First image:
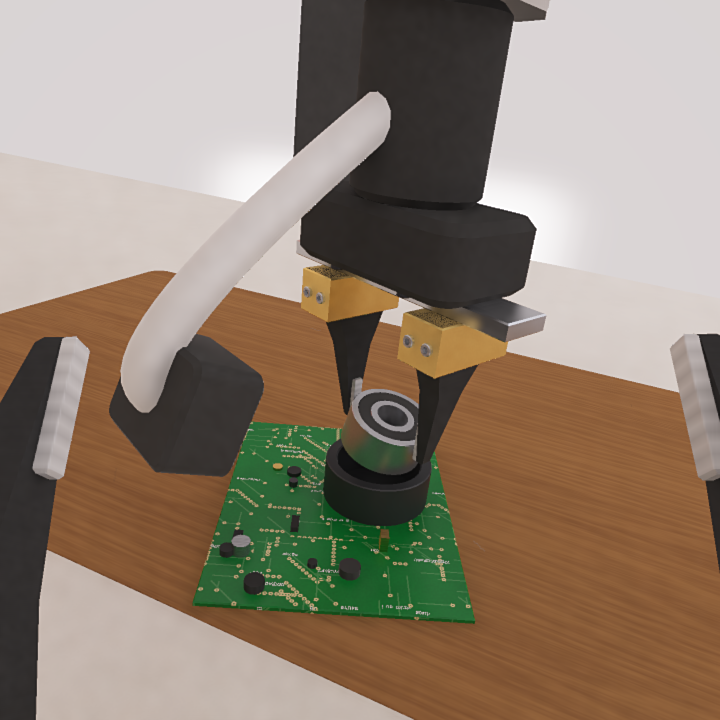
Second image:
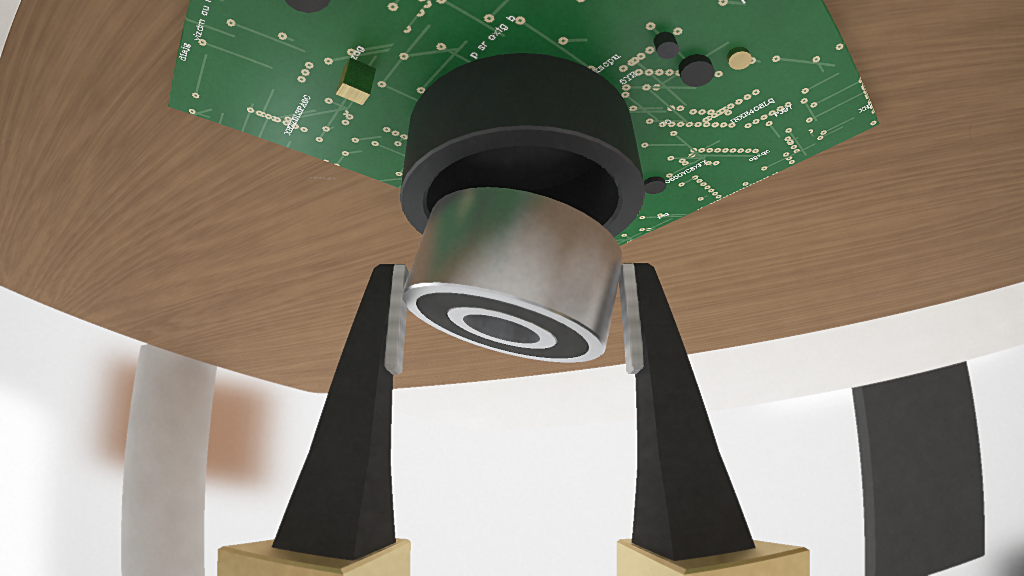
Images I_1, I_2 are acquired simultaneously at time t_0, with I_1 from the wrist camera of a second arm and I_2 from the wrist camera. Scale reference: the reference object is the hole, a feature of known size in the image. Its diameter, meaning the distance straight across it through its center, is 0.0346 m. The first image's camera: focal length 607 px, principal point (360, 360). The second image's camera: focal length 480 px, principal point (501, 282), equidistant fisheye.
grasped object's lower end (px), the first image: (380, 444)
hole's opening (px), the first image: (379, 459)
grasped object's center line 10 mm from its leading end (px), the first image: (388, 426)
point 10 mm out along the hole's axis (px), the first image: (381, 438)
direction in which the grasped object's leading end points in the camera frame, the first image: [-0.29, 0.79, 0.53]
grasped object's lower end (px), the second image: (525, 244)
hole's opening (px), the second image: (522, 209)
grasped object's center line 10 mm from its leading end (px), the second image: (510, 297)
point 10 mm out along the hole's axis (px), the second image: (524, 259)
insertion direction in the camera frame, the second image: [0.00, -0.92, 0.39]
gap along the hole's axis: 7.2 mm
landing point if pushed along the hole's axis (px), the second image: (523, 208)
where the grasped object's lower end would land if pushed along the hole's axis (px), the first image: (378, 459)
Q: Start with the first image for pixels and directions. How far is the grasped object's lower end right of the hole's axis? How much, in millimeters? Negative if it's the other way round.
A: -0.2
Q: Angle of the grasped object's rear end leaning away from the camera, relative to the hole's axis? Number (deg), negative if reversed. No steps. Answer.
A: -9
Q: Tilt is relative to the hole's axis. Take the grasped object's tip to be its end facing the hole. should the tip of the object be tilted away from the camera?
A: no
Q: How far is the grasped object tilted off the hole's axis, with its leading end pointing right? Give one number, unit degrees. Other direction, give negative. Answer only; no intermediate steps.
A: -12
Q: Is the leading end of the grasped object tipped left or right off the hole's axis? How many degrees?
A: 12° left
